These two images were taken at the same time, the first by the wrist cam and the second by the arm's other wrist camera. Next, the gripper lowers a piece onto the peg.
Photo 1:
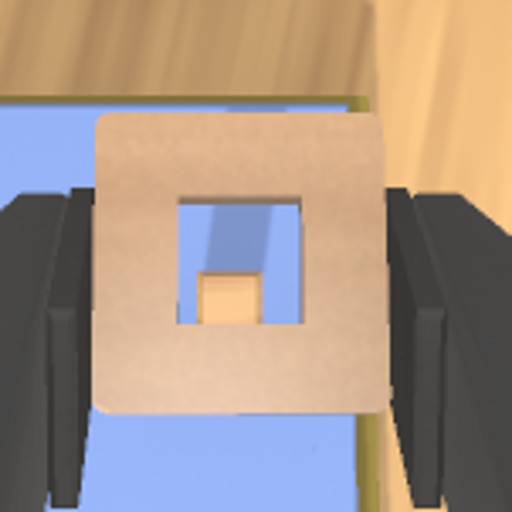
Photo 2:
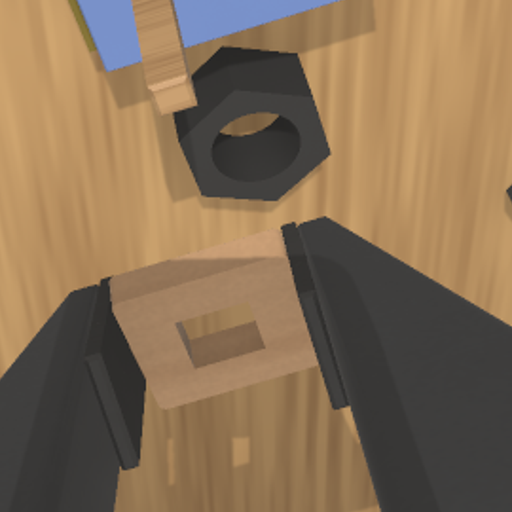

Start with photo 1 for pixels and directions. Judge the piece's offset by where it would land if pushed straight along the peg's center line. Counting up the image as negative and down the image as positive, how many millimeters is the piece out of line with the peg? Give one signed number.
+1.4 mm
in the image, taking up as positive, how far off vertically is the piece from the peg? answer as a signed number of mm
-1.4 mm
